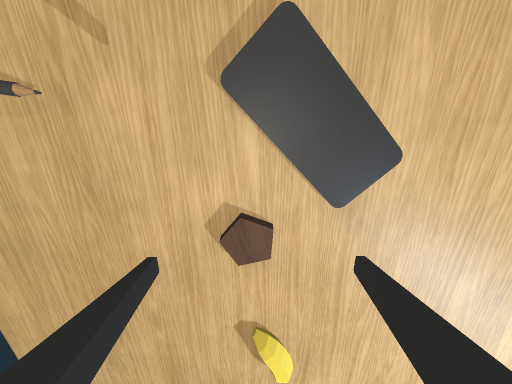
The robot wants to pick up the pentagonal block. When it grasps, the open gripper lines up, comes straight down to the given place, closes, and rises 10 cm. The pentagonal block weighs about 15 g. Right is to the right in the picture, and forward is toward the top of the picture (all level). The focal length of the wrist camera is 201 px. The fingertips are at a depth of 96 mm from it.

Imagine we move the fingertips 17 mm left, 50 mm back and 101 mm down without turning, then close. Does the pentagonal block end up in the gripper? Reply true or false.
true

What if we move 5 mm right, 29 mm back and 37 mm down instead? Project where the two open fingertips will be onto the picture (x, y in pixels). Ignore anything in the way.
(195, 263) and (330, 262)

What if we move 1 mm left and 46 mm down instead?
(186, 219) and (322, 219)

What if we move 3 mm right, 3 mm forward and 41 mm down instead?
(190, 218) and (331, 218)
